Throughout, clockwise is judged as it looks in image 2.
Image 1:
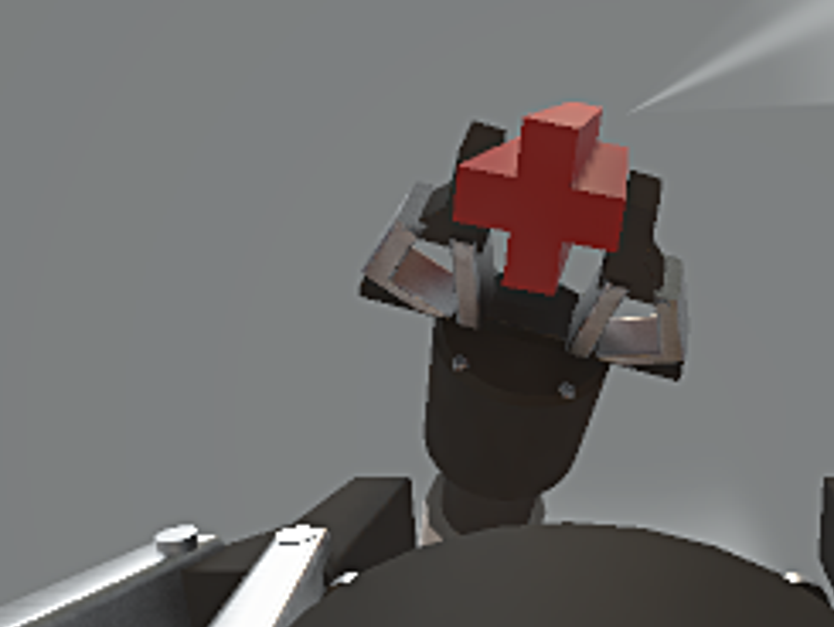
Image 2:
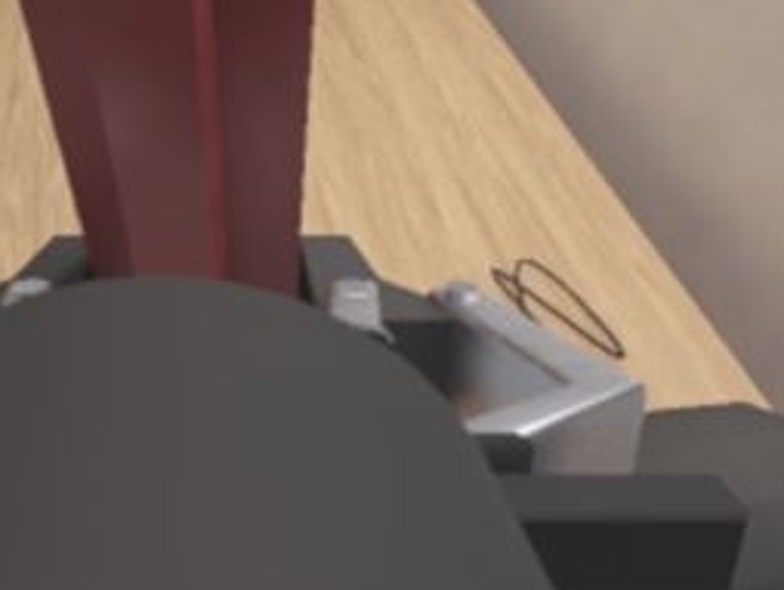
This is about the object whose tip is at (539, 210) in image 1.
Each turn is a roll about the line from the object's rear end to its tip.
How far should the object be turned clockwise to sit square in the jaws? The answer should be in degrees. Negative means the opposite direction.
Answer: -6

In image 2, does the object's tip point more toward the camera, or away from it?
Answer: Away

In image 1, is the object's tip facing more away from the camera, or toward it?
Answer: Toward
